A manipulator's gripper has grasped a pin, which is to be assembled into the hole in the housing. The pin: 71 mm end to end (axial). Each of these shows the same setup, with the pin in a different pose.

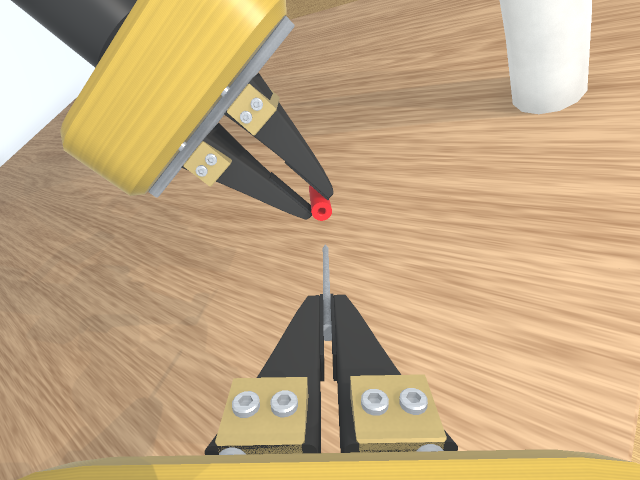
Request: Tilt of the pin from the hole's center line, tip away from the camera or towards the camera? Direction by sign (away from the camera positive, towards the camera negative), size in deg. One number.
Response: 6
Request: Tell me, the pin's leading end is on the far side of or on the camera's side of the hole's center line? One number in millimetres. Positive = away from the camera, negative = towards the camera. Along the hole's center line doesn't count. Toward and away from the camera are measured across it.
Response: 5.9
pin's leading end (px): x=325, y=244

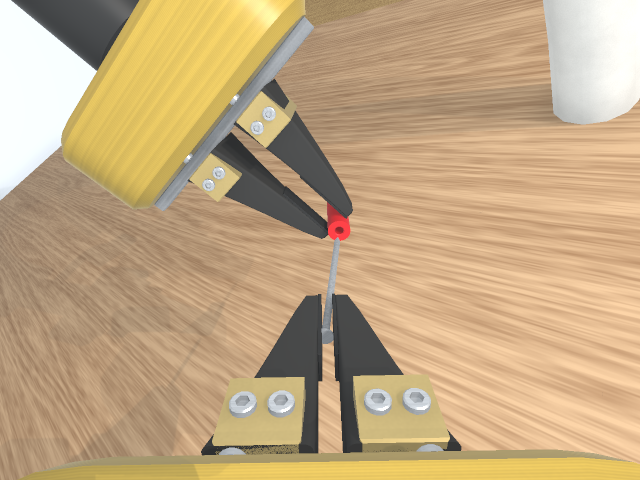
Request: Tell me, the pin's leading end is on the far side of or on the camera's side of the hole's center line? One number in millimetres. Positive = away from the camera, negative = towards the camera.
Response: 0.9
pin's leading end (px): x=337, y=237

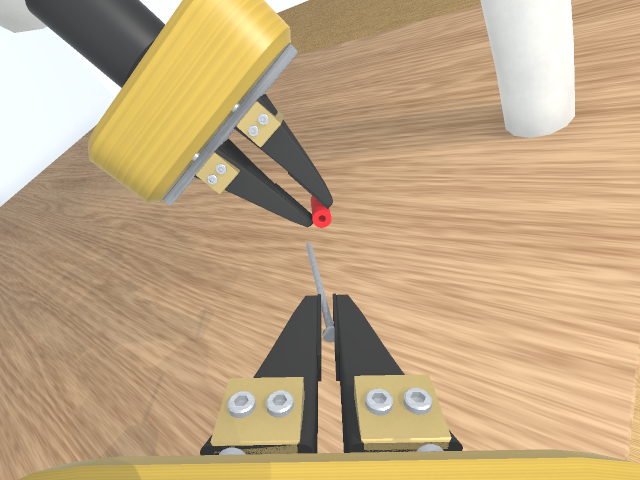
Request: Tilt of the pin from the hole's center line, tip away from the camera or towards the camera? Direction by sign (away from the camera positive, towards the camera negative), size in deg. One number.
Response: -2
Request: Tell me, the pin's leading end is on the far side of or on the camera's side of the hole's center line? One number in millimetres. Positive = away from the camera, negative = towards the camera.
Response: -4.8
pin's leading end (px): x=308, y=241

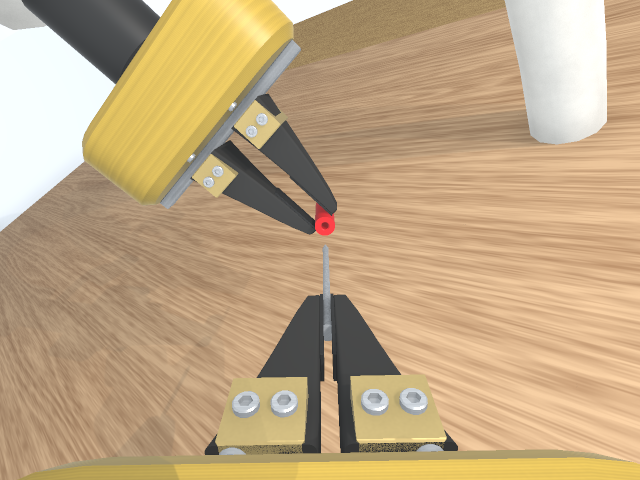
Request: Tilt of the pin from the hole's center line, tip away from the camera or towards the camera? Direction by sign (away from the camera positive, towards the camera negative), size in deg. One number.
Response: 0
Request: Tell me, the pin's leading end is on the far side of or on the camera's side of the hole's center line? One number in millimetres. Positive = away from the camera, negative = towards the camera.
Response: 0.0
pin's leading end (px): x=325, y=244

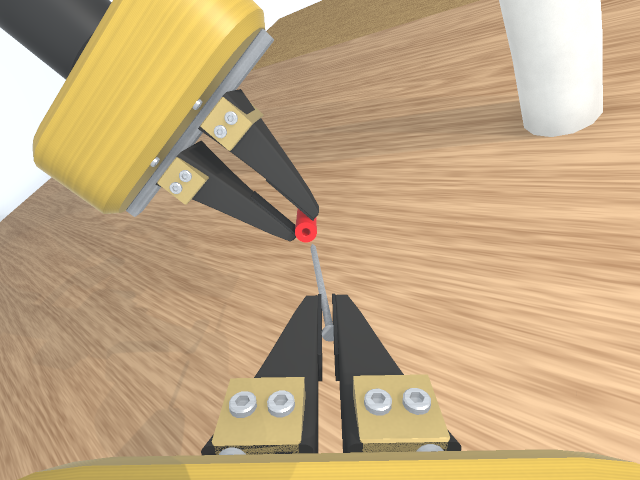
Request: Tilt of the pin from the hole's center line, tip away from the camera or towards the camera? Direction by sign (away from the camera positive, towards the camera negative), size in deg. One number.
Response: 0
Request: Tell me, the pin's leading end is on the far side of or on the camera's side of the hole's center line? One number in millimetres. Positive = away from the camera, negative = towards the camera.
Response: 2.1
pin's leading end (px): x=312, y=244

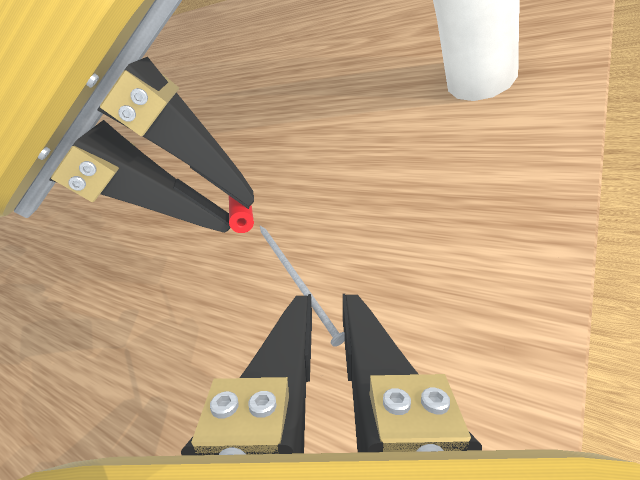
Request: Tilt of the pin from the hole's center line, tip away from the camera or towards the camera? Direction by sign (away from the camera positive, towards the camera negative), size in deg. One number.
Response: -11
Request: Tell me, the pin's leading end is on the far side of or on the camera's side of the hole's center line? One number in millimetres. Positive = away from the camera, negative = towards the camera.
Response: -0.4
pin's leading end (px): x=260, y=225

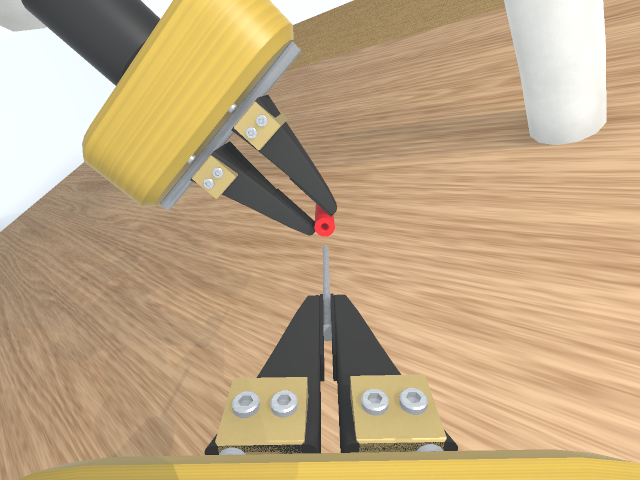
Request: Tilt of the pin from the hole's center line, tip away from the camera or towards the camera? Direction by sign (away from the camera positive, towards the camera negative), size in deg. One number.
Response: 0
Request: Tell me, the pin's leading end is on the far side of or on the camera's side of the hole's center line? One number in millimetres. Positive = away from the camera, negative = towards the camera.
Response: -0.7
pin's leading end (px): x=325, y=244

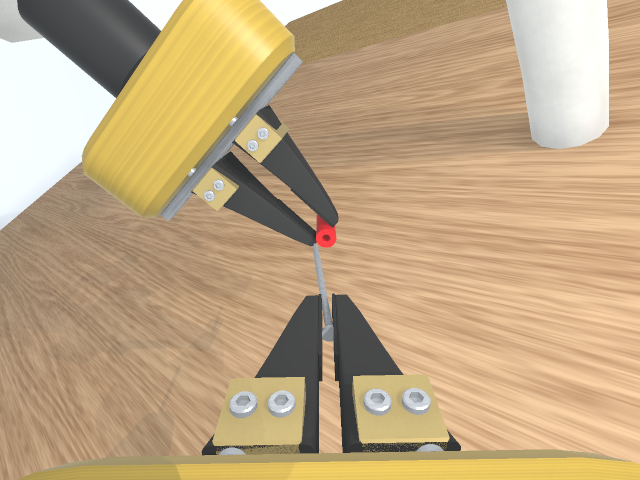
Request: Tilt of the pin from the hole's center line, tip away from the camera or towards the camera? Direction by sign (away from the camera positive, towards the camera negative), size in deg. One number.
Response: 0
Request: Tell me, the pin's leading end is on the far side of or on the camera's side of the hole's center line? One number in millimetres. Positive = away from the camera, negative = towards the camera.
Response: -7.1
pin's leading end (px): x=314, y=243
